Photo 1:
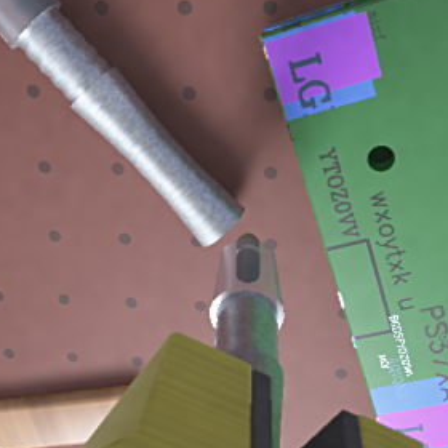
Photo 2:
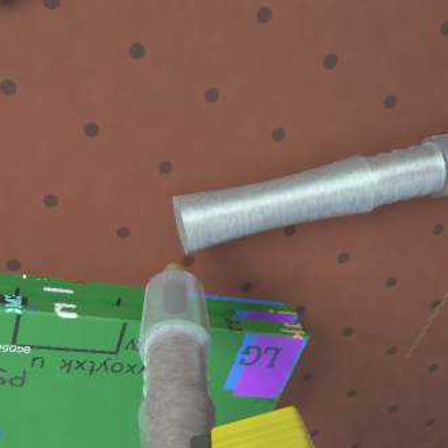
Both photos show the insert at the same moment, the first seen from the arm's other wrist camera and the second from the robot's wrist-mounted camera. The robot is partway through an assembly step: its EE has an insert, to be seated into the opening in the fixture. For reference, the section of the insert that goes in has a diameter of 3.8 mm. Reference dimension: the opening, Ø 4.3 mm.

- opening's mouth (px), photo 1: (381, 158)
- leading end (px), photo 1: (248, 238)
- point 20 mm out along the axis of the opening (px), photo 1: (386, 207)
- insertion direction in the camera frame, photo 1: [0.13, -0.43, 0.89]
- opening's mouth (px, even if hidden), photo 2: (177, 380)
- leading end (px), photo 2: (174, 269)
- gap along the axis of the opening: 0.03 cm
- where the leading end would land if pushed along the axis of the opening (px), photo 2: (173, 268)
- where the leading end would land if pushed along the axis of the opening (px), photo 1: (248, 238)
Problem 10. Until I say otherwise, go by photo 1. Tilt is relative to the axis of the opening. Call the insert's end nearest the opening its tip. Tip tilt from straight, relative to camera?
8.5° toward the camera.
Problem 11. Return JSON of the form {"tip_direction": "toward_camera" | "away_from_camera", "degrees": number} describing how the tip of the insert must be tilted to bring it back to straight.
{"tip_direction": "away_from_camera", "degrees": 8.5}
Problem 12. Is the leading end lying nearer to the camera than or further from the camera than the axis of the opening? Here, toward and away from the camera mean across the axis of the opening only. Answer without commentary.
further
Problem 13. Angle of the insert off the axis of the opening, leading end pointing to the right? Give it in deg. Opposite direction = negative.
-7.5
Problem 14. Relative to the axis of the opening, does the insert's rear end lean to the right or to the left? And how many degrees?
right, 7.5 degrees
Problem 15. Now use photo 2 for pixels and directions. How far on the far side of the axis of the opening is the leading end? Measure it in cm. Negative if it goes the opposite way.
-2.47
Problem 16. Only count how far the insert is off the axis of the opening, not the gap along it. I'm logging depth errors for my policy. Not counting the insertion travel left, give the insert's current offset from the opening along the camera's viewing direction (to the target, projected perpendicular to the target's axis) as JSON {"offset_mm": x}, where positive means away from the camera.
{"offset_mm": -24.7}
